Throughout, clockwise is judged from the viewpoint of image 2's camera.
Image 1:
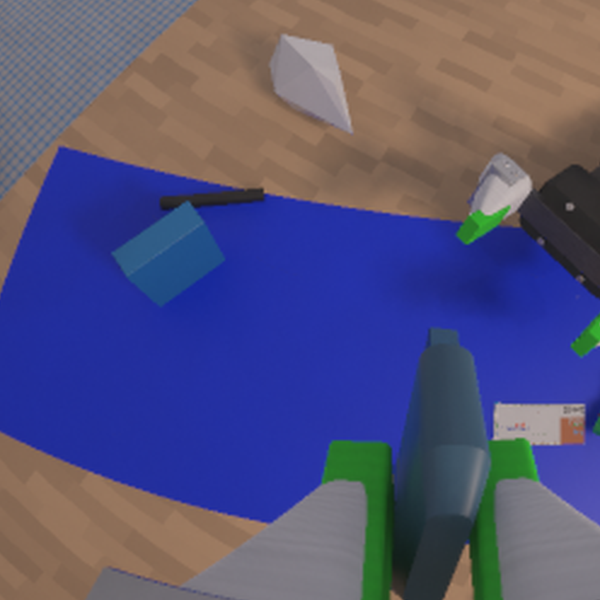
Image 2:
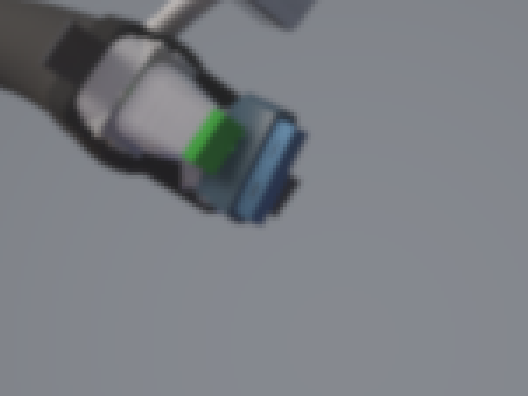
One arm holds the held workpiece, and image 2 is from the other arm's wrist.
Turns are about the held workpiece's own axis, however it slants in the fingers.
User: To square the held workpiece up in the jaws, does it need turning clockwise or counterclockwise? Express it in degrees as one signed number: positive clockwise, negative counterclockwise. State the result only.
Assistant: 10
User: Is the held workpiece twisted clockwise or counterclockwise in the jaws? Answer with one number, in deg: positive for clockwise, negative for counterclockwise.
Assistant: -10
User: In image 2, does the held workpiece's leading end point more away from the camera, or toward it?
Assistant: Toward
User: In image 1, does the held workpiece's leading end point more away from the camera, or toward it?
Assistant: Away
